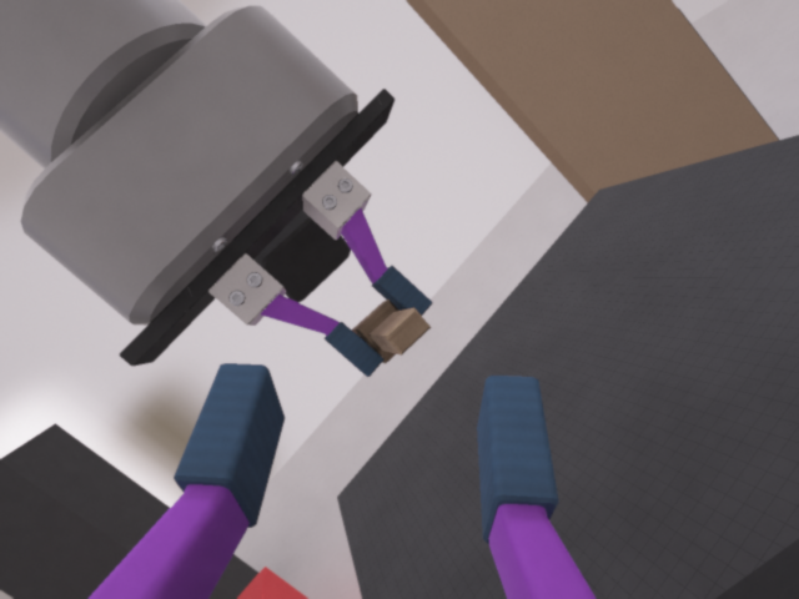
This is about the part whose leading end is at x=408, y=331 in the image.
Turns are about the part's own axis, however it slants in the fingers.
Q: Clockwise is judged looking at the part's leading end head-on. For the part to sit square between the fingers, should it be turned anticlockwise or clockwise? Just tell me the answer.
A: anticlockwise
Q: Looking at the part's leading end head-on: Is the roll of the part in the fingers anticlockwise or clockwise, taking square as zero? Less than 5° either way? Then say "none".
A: clockwise
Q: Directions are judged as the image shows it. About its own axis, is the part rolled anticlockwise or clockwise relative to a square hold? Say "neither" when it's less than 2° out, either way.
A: clockwise
